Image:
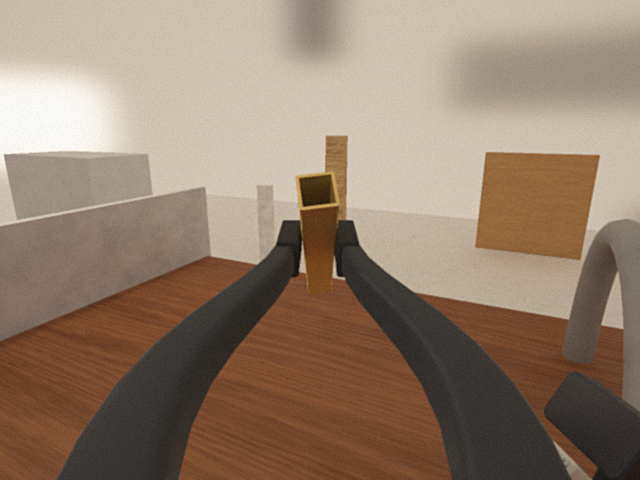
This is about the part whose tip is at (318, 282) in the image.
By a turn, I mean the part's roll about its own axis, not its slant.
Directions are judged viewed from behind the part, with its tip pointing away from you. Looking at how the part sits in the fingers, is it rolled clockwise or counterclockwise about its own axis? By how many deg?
Counterclockwise, 8 degrees
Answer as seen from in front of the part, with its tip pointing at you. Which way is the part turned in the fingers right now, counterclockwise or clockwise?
Clockwise
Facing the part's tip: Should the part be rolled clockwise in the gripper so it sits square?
No
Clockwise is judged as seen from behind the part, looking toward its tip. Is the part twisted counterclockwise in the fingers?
Yes
